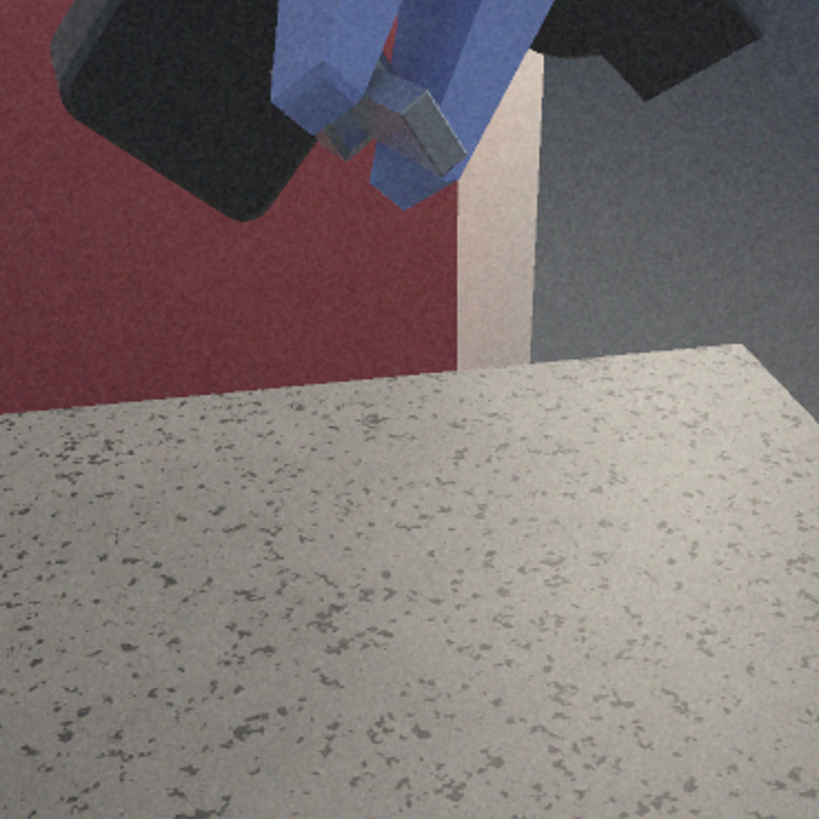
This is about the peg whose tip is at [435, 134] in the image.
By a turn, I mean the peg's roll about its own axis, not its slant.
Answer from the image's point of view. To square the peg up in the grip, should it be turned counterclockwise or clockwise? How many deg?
15° counterclockwise
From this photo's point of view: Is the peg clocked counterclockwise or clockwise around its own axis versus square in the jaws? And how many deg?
15° clockwise
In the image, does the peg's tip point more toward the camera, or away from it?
toward
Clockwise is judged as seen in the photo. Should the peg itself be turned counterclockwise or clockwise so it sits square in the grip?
counterclockwise
